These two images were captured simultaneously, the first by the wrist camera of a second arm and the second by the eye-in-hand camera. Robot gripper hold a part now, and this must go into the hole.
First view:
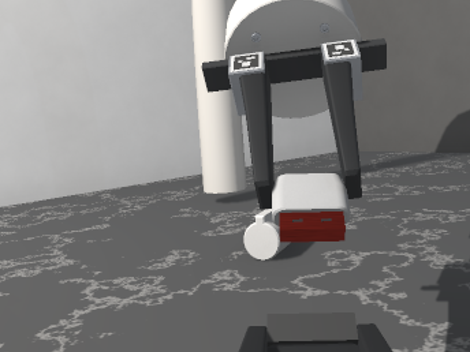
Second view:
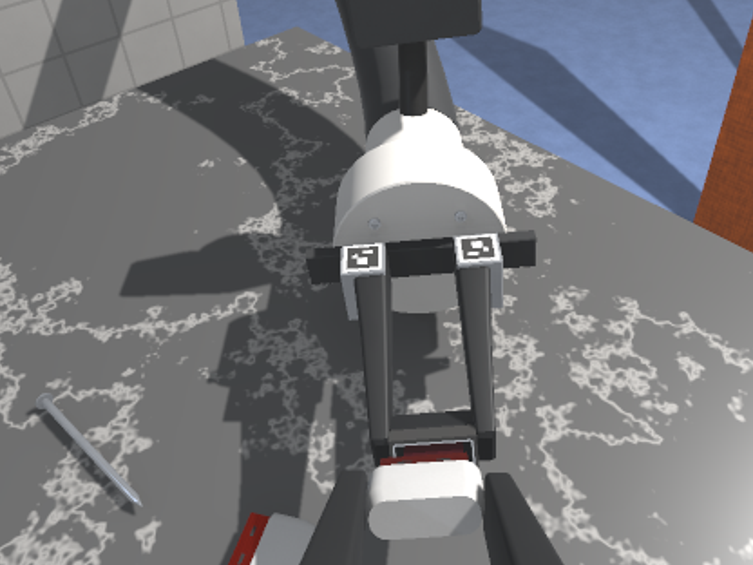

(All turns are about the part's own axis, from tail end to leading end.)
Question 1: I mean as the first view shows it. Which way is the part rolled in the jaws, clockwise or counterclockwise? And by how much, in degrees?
Clockwise, 6°
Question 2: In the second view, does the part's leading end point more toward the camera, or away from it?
Away
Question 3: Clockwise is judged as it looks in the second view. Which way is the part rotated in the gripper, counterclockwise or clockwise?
Counterclockwise
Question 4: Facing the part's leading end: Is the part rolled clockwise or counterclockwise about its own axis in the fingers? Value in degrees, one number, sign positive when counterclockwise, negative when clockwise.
-6
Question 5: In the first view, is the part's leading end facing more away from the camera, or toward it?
Toward
